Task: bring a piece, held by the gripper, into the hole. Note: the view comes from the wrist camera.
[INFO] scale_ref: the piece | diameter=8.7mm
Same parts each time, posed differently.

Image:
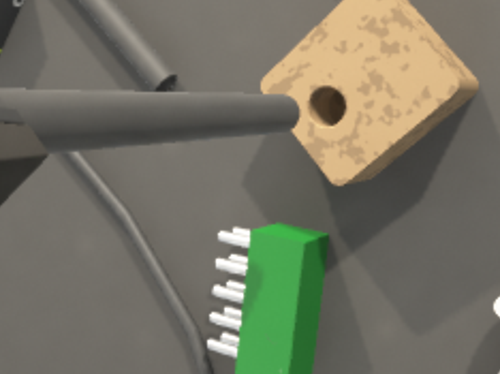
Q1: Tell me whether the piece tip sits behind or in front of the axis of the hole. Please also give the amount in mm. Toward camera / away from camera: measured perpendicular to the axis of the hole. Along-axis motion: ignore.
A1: in front, 0.6 mm
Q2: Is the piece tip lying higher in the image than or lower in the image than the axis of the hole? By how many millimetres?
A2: lower, 1.4 mm
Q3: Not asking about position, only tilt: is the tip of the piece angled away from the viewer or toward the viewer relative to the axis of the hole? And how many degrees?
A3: away, 4 deg
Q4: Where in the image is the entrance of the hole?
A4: [326, 107]
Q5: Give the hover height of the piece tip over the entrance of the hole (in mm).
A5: 26.7 mm

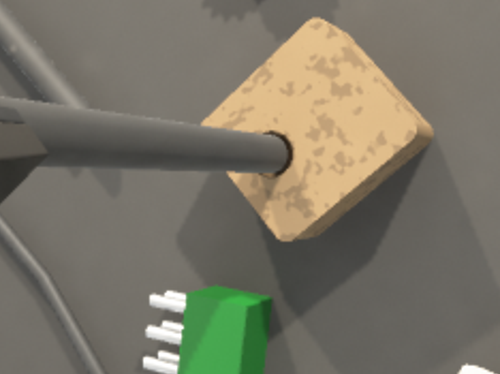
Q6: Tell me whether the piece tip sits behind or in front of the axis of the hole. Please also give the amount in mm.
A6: 0.0 mm
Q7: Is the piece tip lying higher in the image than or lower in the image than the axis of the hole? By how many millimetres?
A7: 0.0 mm
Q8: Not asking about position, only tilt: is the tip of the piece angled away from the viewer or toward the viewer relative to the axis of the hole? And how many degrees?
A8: 0 deg
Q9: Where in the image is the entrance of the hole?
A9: [271, 154]
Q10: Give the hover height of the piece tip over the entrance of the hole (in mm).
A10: 1.4 mm

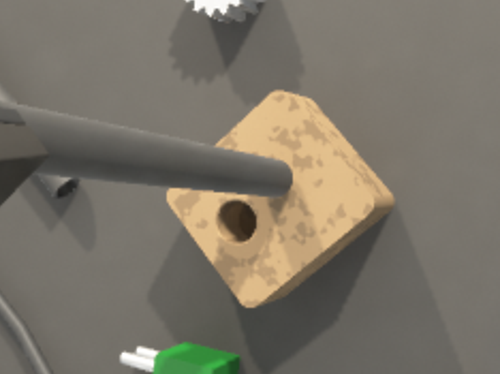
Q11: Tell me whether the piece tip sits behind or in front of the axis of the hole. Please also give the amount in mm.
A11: in front, 11.0 mm
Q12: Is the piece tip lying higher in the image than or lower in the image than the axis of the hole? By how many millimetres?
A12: higher, 9.5 mm
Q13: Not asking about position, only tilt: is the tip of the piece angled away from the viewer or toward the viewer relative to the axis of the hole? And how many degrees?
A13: 0 deg
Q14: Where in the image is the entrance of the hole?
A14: [236, 222]
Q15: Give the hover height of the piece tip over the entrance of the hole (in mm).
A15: 2.2 mm

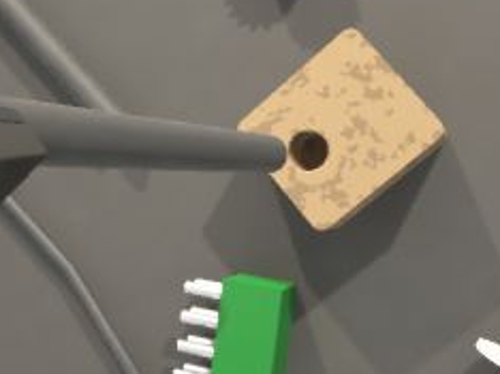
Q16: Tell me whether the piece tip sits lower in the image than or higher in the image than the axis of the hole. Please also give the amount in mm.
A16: lower, 2.0 mm
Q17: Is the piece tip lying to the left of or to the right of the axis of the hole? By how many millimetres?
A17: left, 3.9 mm
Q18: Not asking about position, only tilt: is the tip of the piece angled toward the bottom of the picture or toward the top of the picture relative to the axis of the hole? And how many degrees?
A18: up, 1 deg
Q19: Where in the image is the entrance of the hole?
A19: [307, 151]
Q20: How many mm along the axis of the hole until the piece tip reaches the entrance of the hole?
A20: Hard to tell when looking along the axis: about 15 to 37 mm. A look from the side would settle it.

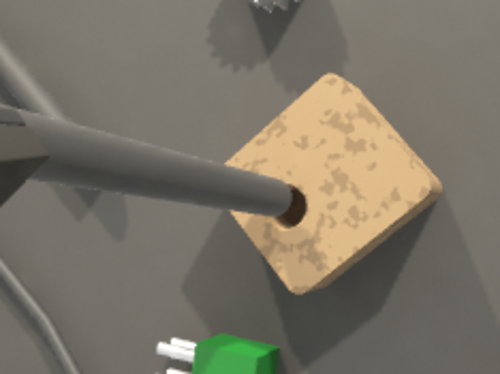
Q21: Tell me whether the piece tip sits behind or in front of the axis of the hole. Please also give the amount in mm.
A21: behind, 1.1 mm
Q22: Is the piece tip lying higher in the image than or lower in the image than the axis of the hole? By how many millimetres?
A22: higher, 2.0 mm
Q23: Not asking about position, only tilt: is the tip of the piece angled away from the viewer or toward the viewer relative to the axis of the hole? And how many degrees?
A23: toward, 3 deg
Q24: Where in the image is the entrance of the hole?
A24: [284, 206]
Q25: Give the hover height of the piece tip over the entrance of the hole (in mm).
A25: 5.3 mm

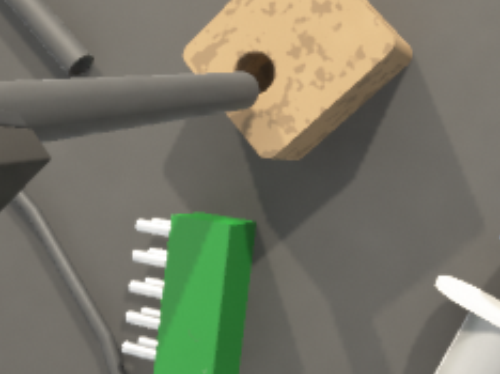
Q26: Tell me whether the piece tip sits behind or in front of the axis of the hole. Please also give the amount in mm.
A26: behind, 0.3 mm
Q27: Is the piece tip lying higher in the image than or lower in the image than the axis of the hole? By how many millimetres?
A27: lower, 4.5 mm
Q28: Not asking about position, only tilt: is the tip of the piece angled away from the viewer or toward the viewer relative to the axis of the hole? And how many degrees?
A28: away, 5 deg
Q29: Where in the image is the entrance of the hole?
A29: [253, 73]
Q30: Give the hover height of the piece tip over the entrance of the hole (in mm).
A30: 3.6 mm

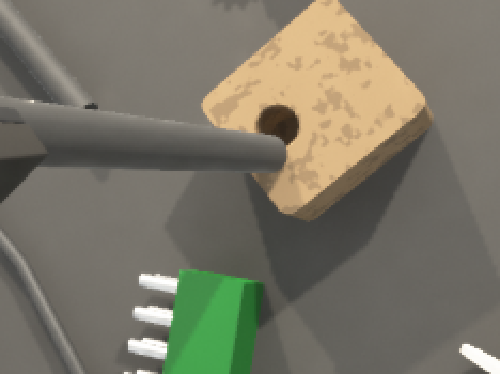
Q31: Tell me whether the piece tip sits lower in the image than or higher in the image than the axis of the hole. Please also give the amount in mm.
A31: lower, 6.2 mm
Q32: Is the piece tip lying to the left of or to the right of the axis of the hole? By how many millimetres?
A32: left, 1.6 mm
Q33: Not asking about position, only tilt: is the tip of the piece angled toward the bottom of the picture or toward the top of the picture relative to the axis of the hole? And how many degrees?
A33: up, 7 deg
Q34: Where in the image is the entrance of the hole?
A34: [276, 127]
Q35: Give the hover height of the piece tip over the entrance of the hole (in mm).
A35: 0.8 mm

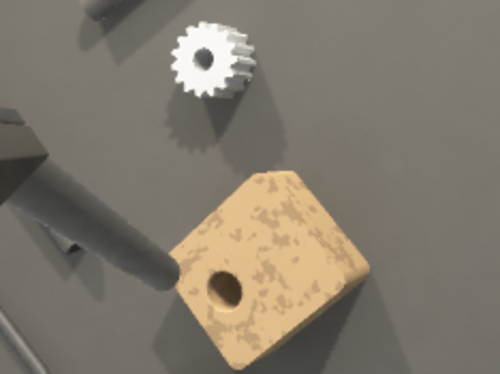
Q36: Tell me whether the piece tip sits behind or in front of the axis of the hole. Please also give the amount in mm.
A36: behind, 0.2 mm
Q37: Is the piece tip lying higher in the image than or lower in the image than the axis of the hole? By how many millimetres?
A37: higher, 8.7 mm
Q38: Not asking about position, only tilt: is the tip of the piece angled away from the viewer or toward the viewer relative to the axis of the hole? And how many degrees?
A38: away, 23 deg
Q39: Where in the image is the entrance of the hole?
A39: [223, 291]
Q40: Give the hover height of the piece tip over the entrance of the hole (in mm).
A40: 24.9 mm
